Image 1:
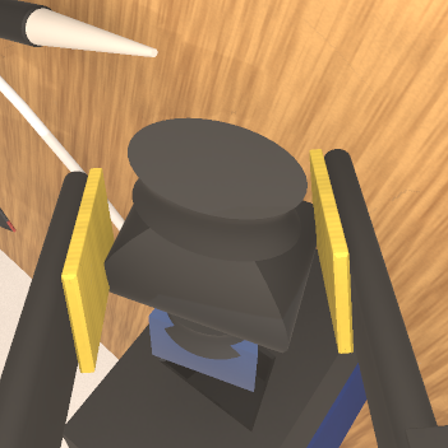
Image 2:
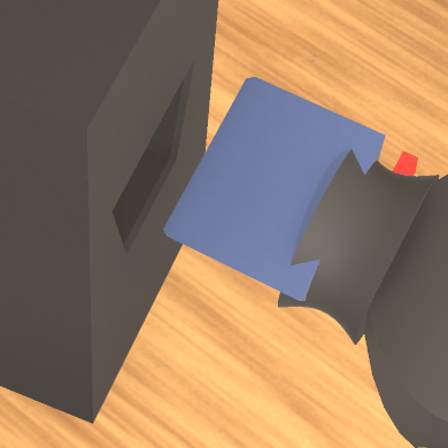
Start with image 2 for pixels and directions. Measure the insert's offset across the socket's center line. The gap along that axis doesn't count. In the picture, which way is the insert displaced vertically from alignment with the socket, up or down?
Up
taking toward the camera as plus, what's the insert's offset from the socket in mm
-1.5 mm
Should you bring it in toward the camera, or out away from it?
In toward the camera
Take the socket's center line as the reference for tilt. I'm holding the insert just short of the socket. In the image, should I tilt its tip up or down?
Down
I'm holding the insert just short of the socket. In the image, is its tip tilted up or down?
Up
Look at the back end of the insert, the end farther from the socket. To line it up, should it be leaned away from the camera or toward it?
Away
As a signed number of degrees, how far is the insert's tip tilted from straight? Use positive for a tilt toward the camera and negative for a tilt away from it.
-2°
